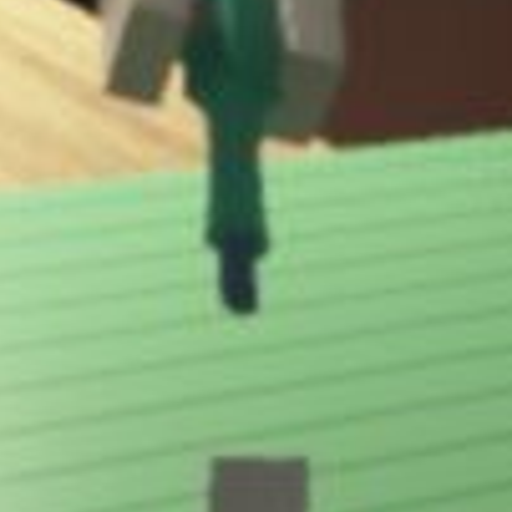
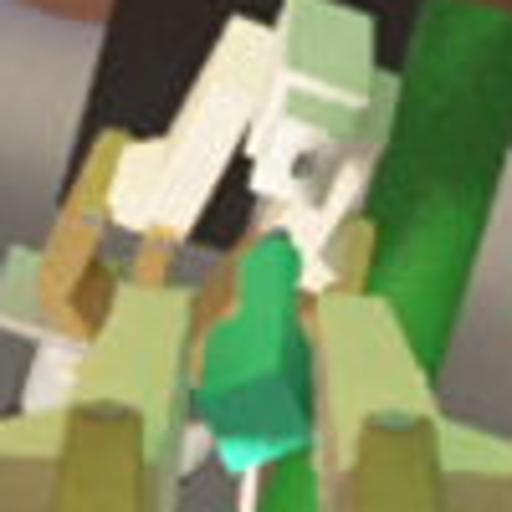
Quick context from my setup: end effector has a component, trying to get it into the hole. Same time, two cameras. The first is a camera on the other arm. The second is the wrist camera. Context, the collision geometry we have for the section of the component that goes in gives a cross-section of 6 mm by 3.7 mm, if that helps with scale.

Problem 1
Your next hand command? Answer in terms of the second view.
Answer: Swing the component's tail end 14° to the far side, pivoting on its leading end. Turn it 42° counterclockwise, as seen from its tail end. Move the component 3.4 mm right and 1.4 mm to the far side. Then slide it straight in.
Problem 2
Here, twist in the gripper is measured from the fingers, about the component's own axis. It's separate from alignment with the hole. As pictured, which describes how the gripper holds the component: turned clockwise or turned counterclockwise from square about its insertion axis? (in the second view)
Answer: It's held turned counterclockwise from square.
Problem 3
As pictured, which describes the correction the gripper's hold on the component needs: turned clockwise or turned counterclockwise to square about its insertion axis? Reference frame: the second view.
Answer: It needs to be turned clockwise.
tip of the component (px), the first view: (238, 305)
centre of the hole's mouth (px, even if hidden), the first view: (259, 472)
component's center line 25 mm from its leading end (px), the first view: (234, 163)
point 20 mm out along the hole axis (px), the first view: (264, 331)
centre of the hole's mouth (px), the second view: (303, 167)
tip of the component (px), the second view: (274, 239)
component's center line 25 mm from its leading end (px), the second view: (267, 304)
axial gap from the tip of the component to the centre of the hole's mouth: 23.9 mm
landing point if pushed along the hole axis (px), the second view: (283, 158)
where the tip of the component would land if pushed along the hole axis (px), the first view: (231, 472)
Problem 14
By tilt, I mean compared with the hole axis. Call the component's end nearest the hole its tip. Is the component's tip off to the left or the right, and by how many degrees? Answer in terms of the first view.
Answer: The right, 3°
